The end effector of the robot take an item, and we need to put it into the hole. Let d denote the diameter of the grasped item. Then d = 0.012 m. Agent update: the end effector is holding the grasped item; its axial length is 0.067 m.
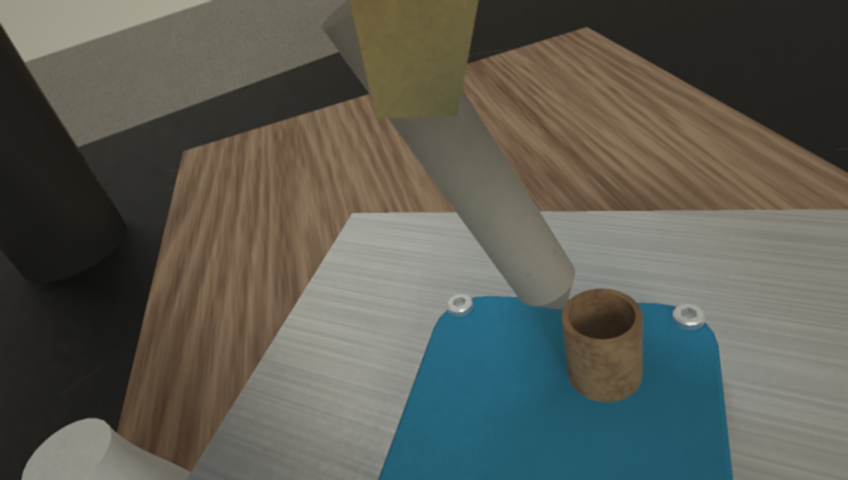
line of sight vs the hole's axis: 44°
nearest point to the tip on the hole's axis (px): (601, 313)
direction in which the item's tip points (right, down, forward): [0.54, 0.68, 0.51]
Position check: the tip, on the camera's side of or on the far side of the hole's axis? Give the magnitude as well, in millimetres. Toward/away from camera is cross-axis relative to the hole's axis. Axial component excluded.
far side, 2.9 mm
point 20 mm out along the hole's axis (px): (596, 232)
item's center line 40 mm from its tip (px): (457, 151)
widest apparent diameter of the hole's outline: 67 px
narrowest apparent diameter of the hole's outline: 46 px
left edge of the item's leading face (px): (555, 306)
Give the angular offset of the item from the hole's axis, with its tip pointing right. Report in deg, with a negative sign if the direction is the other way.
20
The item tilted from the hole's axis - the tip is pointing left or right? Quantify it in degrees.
right, 20°
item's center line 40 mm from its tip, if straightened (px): (541, 121)
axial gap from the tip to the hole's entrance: 0.6 mm
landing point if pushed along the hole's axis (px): (561, 306)
